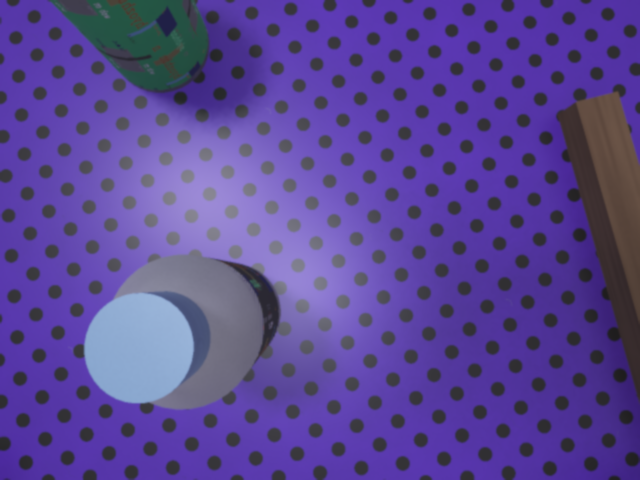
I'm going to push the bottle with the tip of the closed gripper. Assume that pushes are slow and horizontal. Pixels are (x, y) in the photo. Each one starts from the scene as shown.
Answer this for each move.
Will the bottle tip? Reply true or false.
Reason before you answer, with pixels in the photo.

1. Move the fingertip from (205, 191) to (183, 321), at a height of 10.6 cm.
Center of mass: (207, 321)
The push is 10.6 cm up, and the edge of the base is 2.6 cm past the center of mass.
Tipping takes table friction over about 0.2, and most tables have more.
Answer: true

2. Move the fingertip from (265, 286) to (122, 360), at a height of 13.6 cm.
Center of mass: (207, 321)
The push is 13.6 cm up, and the edge of the base is 2.6 cm past the center of mass.
Tipping takes table friction over about 0.2, and most tables have more.
Answer: true
